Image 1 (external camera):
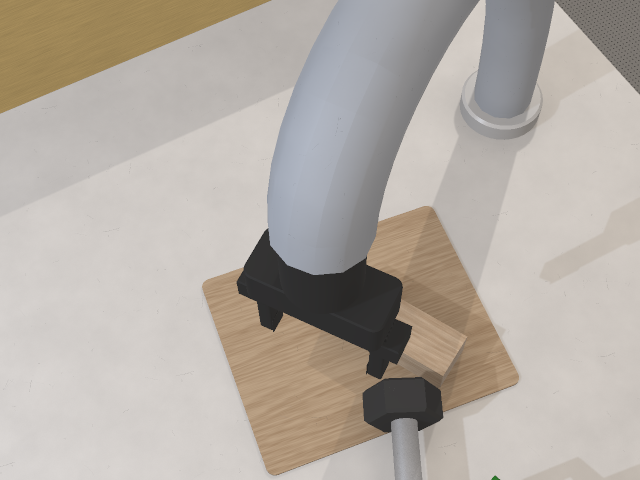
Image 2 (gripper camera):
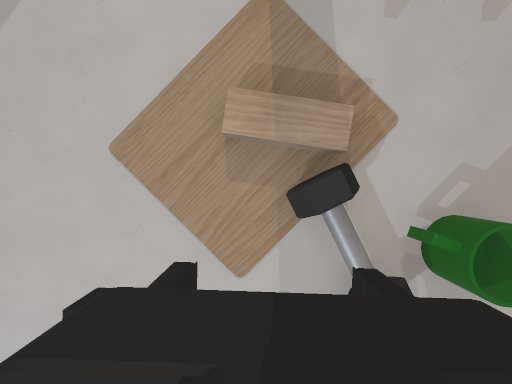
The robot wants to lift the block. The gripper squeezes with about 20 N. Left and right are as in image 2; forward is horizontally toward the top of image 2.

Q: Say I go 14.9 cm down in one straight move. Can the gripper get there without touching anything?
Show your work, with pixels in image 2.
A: Path of the gripper's tip: [274, 279] to [266, 232]
Height above the table: 20.5 cm to 5.6 cm
Nothing is in the way.
Answer: Yes.
